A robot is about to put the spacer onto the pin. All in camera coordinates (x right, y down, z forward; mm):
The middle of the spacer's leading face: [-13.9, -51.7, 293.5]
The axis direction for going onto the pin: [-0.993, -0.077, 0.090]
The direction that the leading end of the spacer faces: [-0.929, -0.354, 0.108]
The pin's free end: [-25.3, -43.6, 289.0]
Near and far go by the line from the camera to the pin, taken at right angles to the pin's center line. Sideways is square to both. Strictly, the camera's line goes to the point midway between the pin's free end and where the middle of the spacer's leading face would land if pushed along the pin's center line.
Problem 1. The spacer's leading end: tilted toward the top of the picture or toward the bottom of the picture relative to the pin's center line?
Up

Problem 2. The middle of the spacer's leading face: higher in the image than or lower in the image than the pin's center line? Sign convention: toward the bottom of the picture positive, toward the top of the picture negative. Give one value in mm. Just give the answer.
-8

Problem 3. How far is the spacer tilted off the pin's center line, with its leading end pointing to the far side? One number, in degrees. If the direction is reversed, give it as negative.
4

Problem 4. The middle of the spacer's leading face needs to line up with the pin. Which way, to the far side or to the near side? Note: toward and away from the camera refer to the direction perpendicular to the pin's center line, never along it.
Near side
